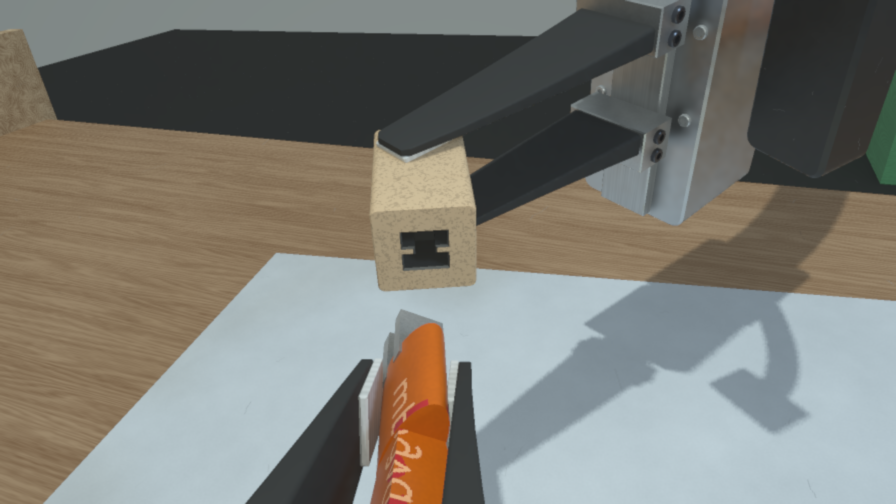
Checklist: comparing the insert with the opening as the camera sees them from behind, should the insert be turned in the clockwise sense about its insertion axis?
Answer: No
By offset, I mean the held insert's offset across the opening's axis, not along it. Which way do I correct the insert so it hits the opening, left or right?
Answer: right
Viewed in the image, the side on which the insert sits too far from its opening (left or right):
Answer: Left
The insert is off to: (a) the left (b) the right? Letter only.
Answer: a
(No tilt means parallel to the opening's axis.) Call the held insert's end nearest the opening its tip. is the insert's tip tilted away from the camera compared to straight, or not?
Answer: yes
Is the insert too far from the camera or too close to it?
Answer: Too far from the camera, by 1.8 mm.
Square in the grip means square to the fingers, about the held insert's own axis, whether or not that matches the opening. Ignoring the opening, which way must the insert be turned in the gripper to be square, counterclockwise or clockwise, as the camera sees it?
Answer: It must be turned counterclockwise in the gripper.
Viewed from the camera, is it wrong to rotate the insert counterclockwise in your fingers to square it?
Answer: No
